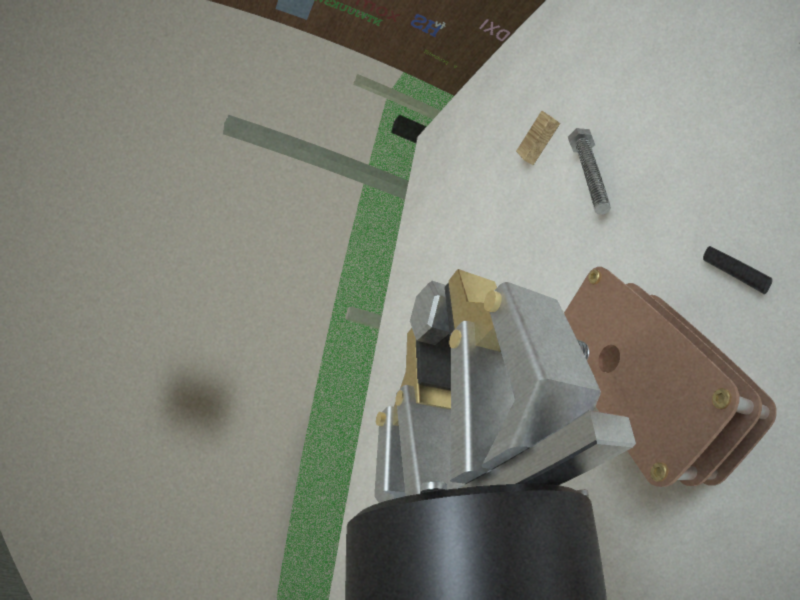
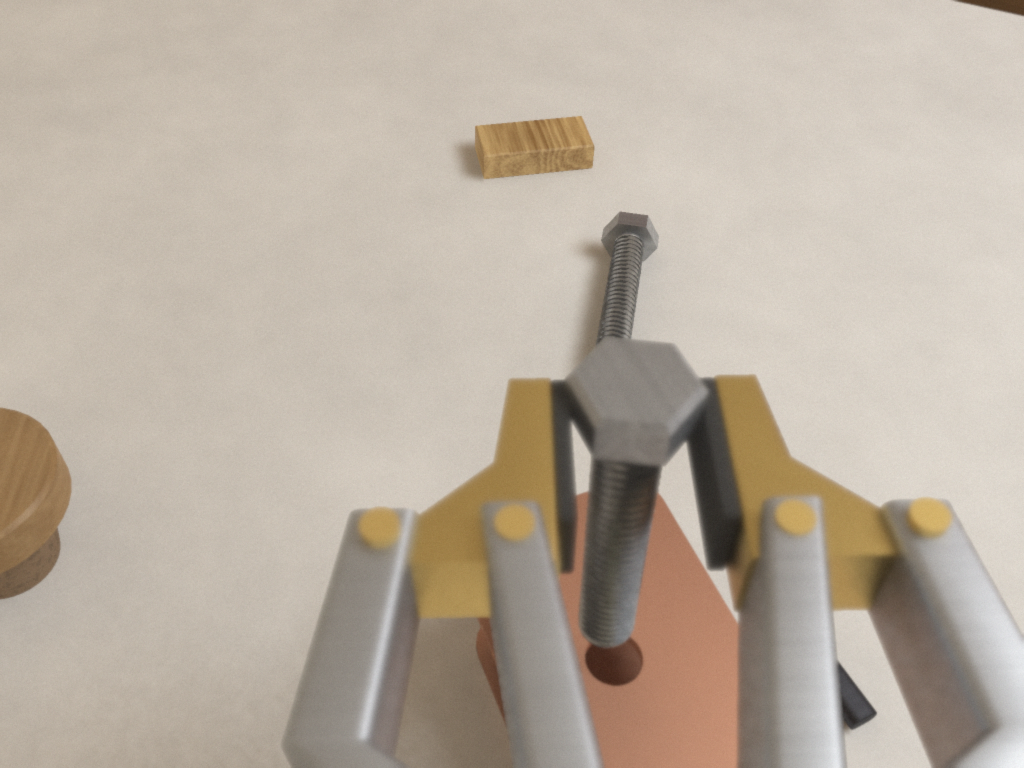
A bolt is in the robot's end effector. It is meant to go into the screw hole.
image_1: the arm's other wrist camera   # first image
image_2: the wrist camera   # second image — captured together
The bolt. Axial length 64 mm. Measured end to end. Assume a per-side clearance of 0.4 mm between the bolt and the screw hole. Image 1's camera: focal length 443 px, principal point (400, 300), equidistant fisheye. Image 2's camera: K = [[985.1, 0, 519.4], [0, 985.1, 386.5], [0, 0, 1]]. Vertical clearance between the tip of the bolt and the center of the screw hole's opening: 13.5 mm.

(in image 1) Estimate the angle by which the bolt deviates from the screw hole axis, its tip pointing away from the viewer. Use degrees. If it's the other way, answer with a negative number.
-1

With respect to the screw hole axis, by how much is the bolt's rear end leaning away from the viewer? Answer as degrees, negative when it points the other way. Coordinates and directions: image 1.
1

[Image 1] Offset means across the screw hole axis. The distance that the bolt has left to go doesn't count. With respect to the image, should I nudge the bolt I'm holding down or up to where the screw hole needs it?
up

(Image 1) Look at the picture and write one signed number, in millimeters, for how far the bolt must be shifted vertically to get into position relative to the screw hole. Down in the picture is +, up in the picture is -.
-2 mm

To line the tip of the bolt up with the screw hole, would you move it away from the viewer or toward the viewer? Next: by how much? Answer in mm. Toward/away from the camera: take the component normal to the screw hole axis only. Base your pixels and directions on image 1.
toward, 2 mm

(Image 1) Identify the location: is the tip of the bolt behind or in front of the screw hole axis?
behind
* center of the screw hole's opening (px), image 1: (609, 358)
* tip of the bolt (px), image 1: (580, 355)
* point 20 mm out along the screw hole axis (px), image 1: (573, 346)
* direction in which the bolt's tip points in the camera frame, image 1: [0.91, 0.26, 0.33]
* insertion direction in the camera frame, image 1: [0.89, 0.28, 0.35]
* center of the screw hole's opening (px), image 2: (613, 658)
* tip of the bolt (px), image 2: (605, 623)
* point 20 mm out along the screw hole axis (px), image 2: (625, 605)
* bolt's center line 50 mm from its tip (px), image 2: (628, 448)
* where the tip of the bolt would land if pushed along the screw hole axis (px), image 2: (598, 657)
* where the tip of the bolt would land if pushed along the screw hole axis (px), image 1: (603, 362)

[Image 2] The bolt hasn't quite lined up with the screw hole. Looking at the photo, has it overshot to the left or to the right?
It has overshot to the left.

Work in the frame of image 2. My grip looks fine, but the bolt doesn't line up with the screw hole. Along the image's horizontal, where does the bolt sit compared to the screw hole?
To the left of it.
